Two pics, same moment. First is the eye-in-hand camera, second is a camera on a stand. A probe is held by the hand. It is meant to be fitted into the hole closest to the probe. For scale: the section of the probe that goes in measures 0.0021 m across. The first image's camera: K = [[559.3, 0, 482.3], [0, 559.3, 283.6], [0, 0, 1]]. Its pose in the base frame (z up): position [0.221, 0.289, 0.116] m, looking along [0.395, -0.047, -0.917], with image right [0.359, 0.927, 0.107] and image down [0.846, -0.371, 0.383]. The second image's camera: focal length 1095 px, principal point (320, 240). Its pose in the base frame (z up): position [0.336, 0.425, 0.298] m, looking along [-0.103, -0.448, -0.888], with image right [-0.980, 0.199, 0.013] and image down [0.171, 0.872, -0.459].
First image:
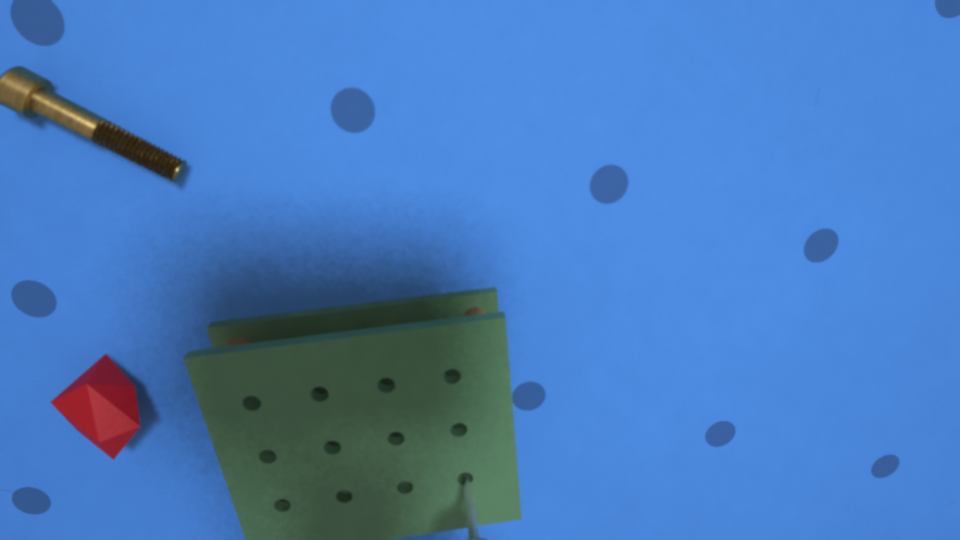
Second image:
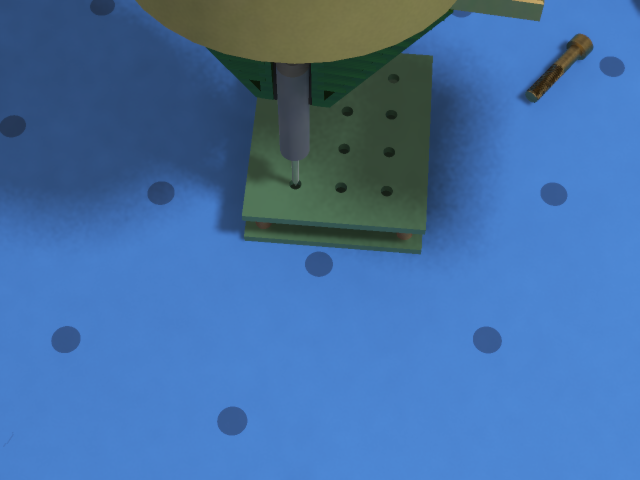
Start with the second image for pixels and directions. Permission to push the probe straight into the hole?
Yes. It's lined up and straight, so guide it straight in.
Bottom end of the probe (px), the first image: (467, 478)
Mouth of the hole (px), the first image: (465, 478)
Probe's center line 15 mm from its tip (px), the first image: (473, 531)
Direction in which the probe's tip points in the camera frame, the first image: [-0.11, -0.39, 0.91]
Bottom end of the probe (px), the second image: (295, 185)
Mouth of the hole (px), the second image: (295, 184)
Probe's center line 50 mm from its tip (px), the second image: (293, 87)
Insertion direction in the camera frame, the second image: [-0.01, 0.46, 0.89]
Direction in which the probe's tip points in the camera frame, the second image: [-0.01, 0.46, 0.89]
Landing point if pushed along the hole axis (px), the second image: (295, 185)
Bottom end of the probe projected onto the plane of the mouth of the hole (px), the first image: (467, 478)
